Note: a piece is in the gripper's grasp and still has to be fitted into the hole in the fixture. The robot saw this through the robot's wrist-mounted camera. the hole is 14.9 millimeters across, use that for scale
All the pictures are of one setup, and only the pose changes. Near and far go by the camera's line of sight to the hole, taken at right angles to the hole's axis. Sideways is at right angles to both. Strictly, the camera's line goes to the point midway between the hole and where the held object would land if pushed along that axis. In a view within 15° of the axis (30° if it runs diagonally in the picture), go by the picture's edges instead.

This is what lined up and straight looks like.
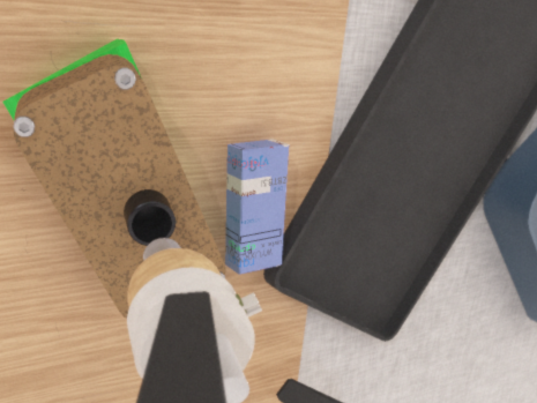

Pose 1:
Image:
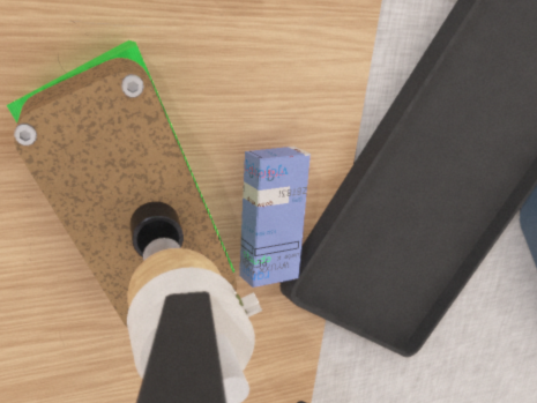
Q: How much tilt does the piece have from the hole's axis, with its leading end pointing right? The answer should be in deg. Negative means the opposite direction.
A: -4
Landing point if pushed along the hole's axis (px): (159, 240)

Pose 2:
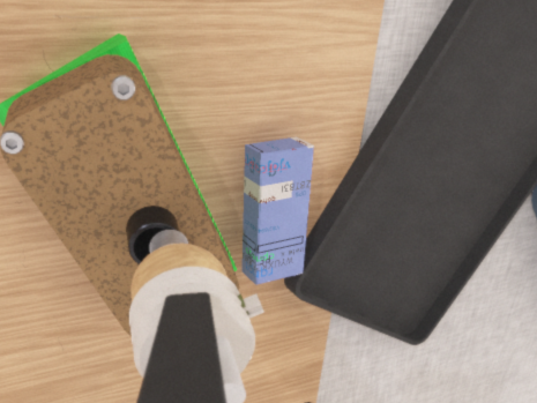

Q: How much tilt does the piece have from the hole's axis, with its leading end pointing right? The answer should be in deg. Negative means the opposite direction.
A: -1
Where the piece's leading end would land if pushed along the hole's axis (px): (168, 244)

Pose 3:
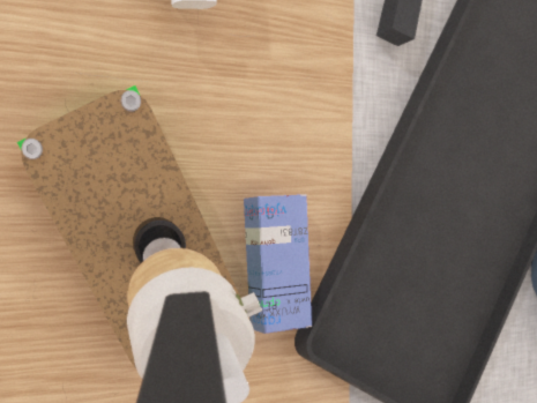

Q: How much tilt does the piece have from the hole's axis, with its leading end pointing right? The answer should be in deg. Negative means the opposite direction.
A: -4
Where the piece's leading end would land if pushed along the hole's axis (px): (160, 251)

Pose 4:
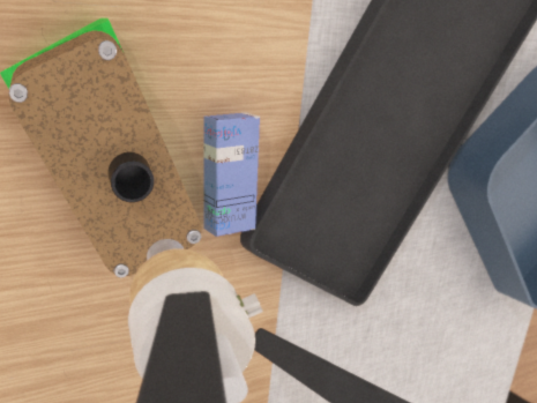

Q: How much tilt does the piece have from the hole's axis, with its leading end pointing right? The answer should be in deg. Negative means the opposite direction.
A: +1
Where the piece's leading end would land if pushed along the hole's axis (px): (141, 189)

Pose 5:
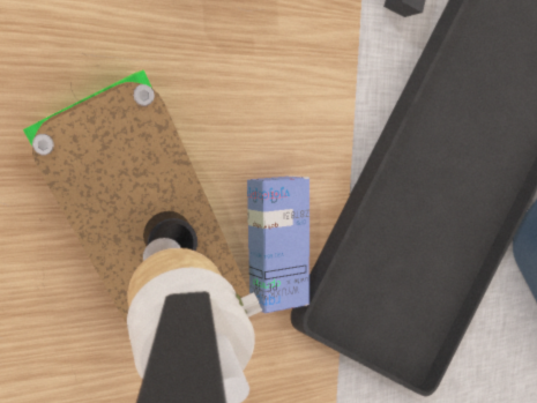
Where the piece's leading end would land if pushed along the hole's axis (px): (158, 245)

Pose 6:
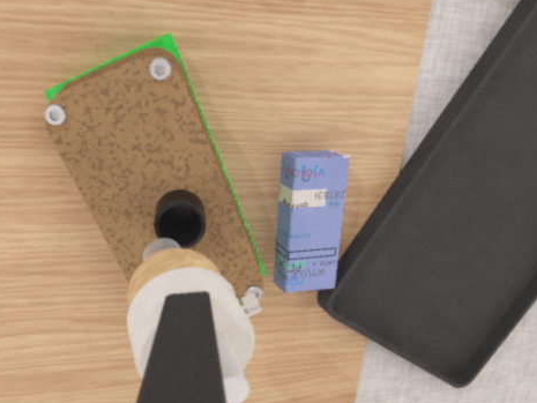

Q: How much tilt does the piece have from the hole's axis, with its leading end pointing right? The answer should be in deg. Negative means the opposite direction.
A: -11
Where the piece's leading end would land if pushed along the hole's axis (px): (163, 242)

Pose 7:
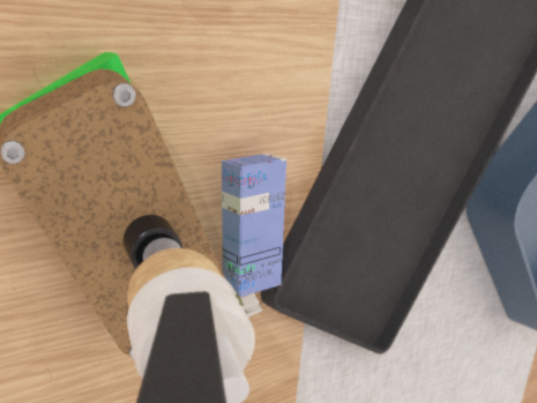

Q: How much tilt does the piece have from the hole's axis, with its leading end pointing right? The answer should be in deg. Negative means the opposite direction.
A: +6
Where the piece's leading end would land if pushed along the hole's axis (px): (161, 253)
